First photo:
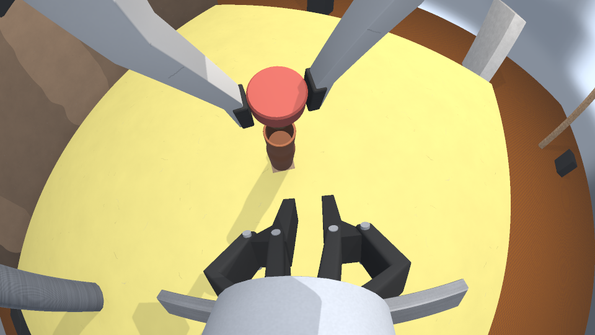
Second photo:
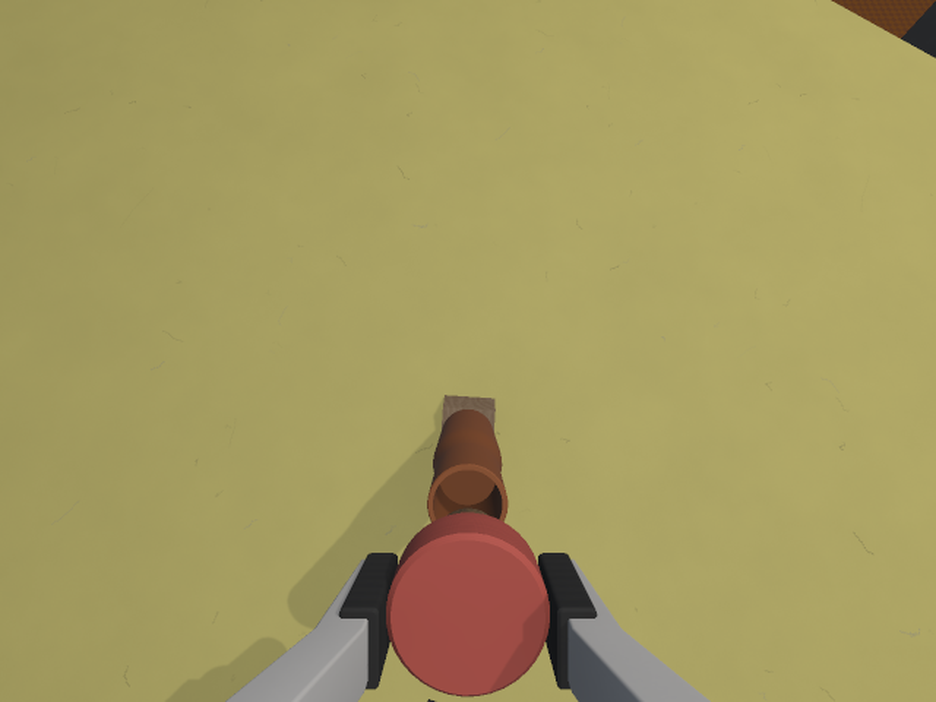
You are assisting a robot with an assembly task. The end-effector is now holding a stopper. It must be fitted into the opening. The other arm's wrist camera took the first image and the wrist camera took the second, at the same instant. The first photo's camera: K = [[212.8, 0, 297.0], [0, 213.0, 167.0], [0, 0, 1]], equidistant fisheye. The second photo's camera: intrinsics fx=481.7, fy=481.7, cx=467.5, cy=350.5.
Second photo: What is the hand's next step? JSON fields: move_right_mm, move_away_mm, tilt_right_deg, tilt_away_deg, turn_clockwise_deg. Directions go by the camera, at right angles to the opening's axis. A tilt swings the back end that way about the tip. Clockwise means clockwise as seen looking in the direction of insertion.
{"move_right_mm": -0.1, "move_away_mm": 0.0, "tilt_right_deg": 0, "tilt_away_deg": 0, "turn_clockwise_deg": 0}
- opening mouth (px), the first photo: (279, 130)
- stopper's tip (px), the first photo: (278, 116)
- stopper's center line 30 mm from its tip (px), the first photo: (277, 94)
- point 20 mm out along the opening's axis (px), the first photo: (278, 121)
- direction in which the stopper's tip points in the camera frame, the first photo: [-0.06, 0.14, 0.99]
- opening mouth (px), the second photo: (467, 504)
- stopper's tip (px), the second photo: (467, 541)
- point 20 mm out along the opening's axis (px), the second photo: (467, 528)
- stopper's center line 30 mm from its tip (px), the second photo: (467, 604)
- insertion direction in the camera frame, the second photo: [0.00, 0.00, 1.00]
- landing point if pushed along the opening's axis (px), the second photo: (467, 504)
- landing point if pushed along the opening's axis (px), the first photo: (279, 130)
